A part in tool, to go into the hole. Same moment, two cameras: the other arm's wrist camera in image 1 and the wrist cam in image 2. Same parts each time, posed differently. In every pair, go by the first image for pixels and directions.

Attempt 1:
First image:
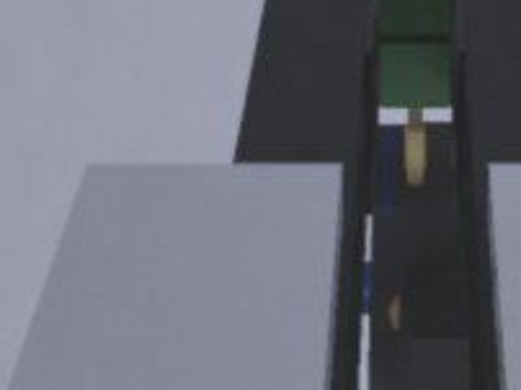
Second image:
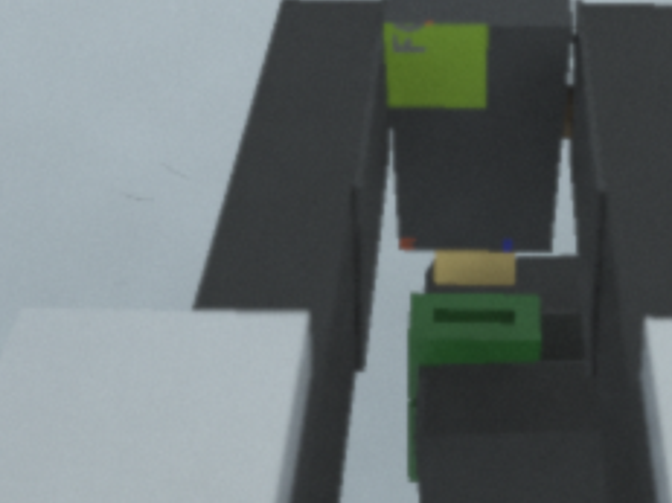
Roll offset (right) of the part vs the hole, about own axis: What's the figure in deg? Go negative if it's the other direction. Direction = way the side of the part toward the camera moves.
0
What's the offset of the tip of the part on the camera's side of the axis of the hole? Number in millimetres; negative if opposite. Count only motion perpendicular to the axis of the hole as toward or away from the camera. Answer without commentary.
0.0
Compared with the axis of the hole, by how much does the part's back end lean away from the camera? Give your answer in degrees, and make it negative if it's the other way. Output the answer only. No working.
0

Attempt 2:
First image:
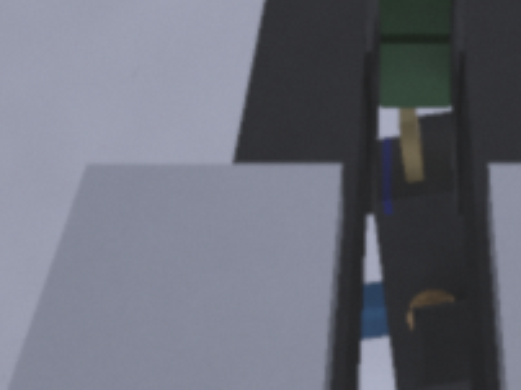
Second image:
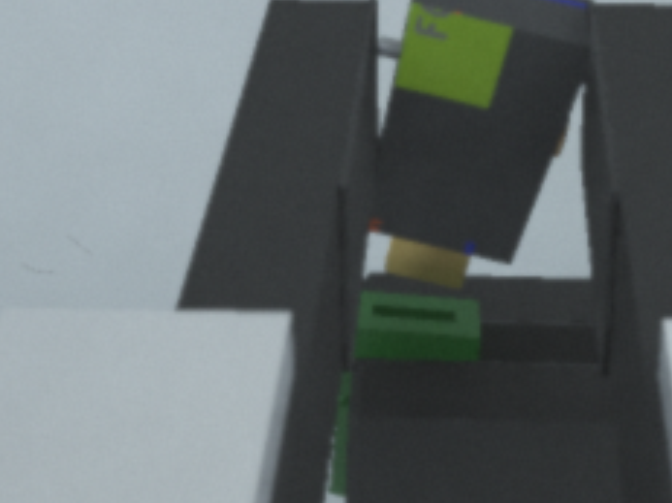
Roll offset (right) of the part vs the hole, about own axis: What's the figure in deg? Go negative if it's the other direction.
+2
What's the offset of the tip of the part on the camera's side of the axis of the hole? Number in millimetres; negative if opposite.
+0.7
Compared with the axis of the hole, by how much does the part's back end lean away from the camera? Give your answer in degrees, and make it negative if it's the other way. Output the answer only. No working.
-9

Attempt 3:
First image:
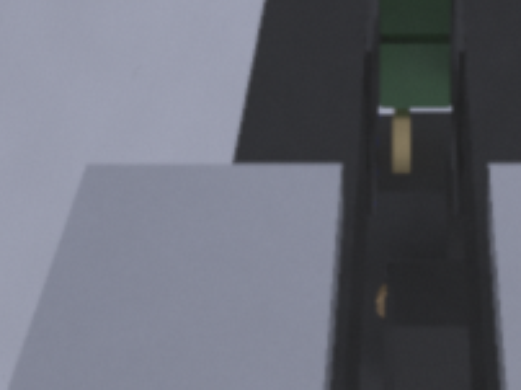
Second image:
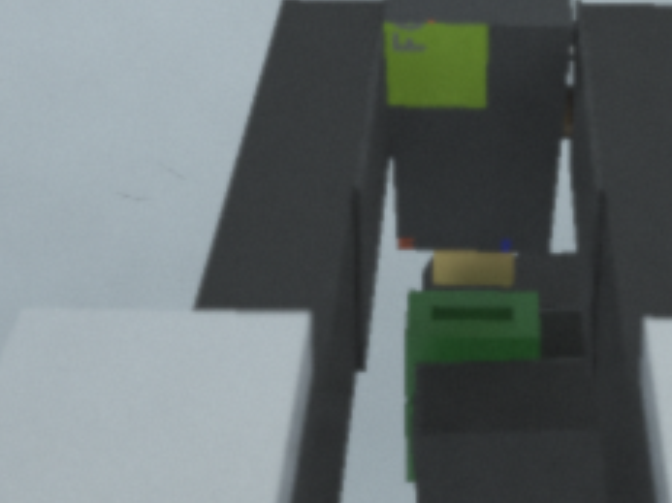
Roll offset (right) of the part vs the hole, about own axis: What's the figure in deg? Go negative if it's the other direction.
0
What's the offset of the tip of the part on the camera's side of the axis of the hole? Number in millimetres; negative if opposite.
0.0
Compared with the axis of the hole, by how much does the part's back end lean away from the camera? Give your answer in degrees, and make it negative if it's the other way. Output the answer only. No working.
0

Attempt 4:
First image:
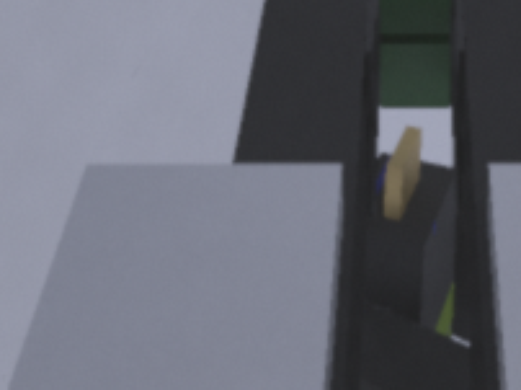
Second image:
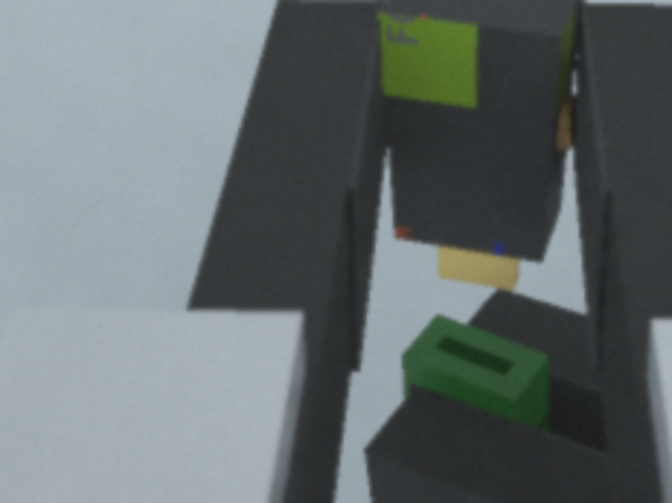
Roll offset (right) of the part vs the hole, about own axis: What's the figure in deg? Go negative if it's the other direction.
-16
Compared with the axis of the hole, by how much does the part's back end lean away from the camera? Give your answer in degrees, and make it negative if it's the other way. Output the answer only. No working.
0

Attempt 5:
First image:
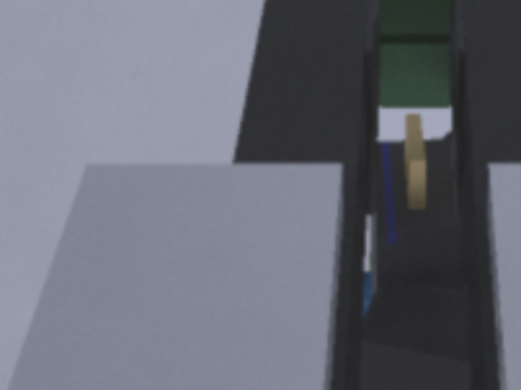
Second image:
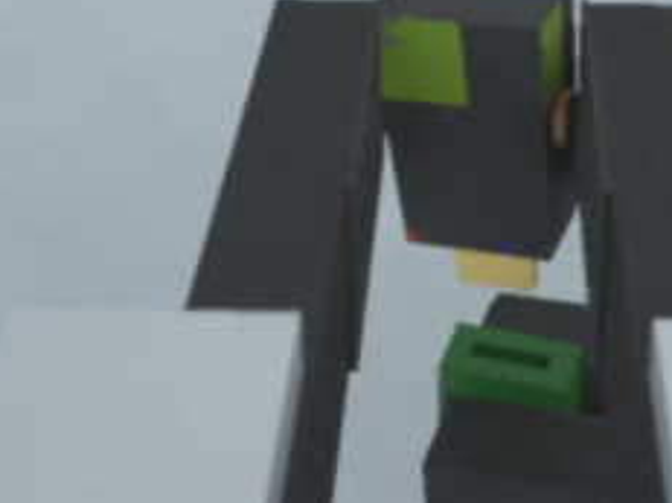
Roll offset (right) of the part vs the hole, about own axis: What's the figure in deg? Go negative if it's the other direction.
+4
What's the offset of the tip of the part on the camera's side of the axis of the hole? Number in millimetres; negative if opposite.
-1.7
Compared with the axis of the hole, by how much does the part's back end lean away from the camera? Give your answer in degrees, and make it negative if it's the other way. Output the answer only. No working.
+6

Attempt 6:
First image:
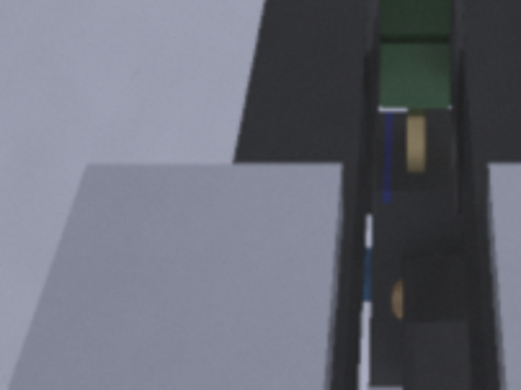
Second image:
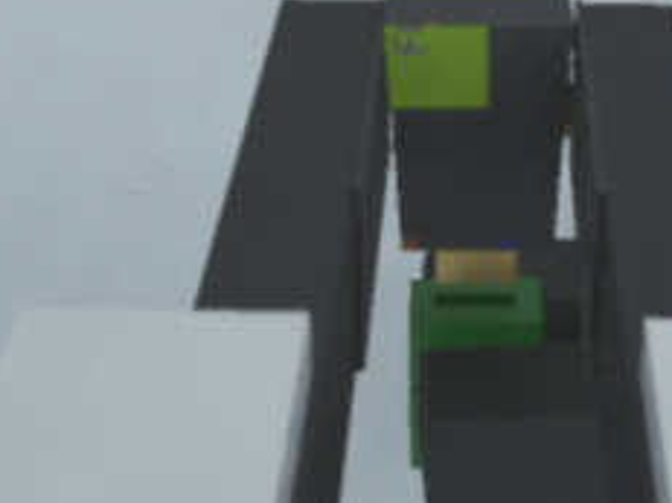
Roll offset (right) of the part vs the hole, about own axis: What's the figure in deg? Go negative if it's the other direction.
0
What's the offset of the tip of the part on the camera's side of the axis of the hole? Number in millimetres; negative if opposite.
+0.1
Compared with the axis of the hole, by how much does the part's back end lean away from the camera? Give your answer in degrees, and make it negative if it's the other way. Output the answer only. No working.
0
